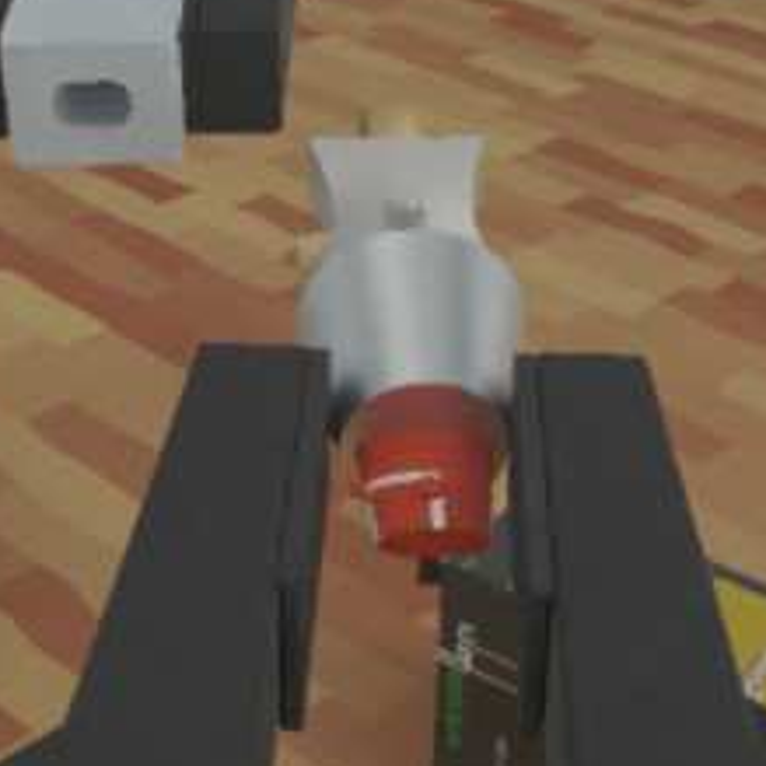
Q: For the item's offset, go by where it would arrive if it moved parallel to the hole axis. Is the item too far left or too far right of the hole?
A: right
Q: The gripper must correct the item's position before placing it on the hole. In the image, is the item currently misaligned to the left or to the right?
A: To the right
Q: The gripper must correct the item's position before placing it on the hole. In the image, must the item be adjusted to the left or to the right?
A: To the left
